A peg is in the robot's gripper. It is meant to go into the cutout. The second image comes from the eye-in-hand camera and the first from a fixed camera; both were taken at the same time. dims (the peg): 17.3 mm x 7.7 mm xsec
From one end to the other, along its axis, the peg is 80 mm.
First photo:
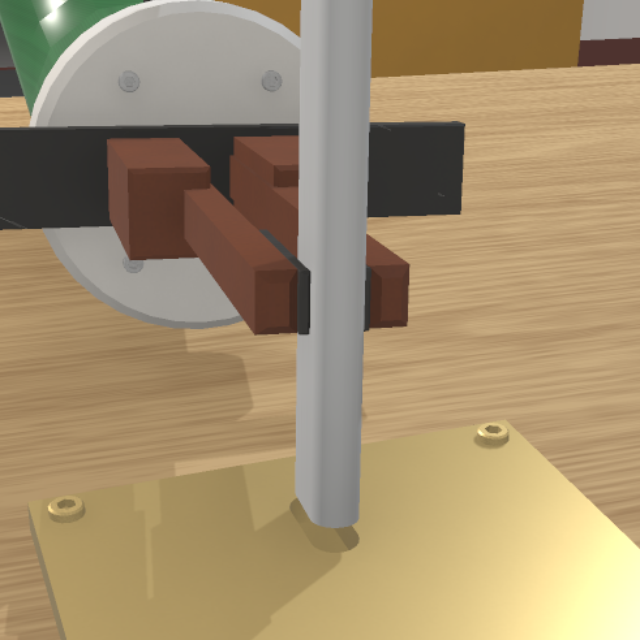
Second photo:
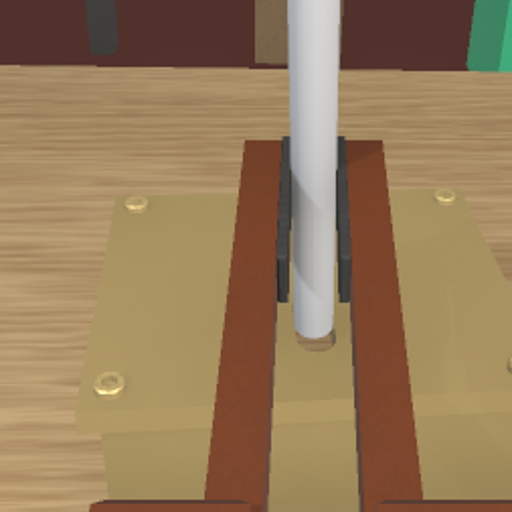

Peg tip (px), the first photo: [326, 504]
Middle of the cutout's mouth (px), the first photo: [323, 522]
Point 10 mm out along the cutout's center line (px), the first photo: [324, 468]
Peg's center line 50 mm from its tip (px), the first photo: [332, 195]
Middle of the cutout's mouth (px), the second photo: [313, 322]
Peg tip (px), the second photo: [313, 305]
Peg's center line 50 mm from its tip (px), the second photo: [313, 92]
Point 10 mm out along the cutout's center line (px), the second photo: [315, 282]
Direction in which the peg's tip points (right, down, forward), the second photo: [0.00, 0.79, 0.61]
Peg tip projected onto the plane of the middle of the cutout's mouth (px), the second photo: [313, 320]
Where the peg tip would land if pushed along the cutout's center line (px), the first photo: [325, 524]

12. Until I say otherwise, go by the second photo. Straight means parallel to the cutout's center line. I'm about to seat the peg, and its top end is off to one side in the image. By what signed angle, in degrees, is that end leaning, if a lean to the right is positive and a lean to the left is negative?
-2°

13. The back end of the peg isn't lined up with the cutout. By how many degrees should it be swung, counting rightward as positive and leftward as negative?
+2°

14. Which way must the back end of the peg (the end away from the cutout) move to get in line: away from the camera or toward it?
Away from the camera

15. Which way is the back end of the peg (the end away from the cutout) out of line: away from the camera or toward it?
Toward it

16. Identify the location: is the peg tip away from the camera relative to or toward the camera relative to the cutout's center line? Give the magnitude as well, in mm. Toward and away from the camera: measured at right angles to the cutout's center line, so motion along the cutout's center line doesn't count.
Away, 0.8 mm

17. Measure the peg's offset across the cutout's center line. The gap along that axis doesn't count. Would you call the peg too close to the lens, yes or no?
No

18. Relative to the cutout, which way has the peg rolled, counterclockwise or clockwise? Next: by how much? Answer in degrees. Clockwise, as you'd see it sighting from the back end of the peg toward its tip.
Clockwise, 6 degrees

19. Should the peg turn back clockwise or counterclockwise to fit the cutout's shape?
counterclockwise

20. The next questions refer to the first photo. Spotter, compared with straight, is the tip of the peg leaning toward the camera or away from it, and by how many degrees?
Toward the camera, 8°

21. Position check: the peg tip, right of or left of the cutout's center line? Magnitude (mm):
Right, 0.3 mm
